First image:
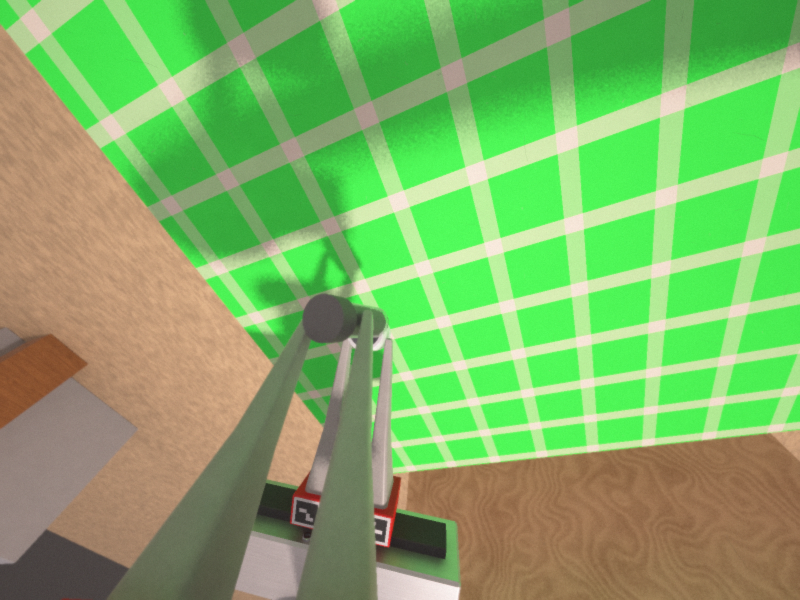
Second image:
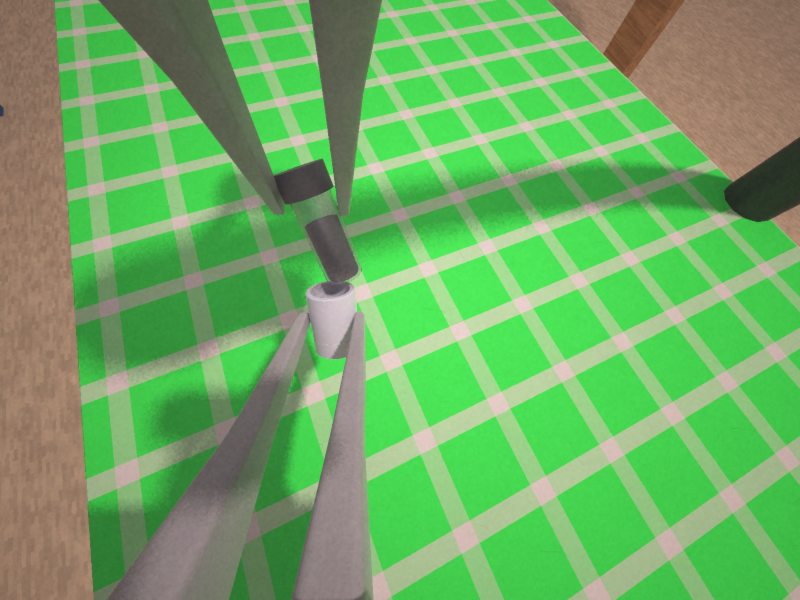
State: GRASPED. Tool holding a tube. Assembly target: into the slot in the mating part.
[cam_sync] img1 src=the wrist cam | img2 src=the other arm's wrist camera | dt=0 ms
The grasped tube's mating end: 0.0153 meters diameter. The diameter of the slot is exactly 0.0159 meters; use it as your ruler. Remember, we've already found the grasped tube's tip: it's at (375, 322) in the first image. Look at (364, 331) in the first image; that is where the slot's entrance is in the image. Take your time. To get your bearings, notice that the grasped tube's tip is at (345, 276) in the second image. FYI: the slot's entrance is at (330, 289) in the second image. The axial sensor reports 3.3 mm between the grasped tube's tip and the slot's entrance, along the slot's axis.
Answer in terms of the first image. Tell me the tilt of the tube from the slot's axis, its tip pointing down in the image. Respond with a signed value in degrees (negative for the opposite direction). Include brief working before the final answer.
Tip at (375, 322)
30 mm back along its center line: (342, 319)
If it were straight, that would be at (361, 316)
The difference has a component of 3.2 px down in the image
At about 2.44 px/mm, that's 3.2 / 2.44 = 1.3 mm
Its tail end leans asin(1.3 / 30) = 2° that way, so its tip points up in the image
=> -2
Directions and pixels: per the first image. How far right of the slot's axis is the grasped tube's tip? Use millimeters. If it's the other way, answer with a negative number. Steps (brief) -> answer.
Tip at (375, 322), slot at (364, 331)
Gap along the axis ≈ 3.3 mm
Pushed straight in, it lands at (376, 322)
Its miss has a component of 11.9 px right
Scale that way ≈ 1.91 px/mm
Offset = 11.9 / 1.91 = 6.2 mm
=> 6.2
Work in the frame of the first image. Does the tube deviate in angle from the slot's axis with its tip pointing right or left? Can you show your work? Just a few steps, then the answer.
Tip at (375, 322)
30 mm back along its center line: (342, 319)
If it were straight, that would be at (361, 316)
The difference has a component of 19.6 px left
At about 2.39 px/mm, that's 19.6 / 2.39 = 8.2 mm
Its tail end leans asin(8.2 / 30) = 16° that way, so its tip points right
=> Right
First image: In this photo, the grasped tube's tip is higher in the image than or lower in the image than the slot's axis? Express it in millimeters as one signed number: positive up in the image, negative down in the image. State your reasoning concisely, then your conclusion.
Tip at (375, 322), slot at (364, 331)
Gap along the axis ≈ 3.3 mm
Pushed straight in, it lands at (376, 322)
Its miss has a component of 8.7 px up in the image
Scale that way ≈ 1.94 px/mm
Offset = 8.7 / 1.94 = 4.5 mm
=> 4.5
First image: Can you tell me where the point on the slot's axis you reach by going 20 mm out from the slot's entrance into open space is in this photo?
(354, 329)
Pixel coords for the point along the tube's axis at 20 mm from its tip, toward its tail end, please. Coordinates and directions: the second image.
(325, 231)
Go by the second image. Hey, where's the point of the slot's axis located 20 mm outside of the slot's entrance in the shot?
(323, 240)
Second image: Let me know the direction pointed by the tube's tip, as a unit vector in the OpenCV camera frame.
[0.28, 0.82, 0.51]
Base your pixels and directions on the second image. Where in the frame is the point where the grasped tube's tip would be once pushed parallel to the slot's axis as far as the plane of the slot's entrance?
(346, 283)
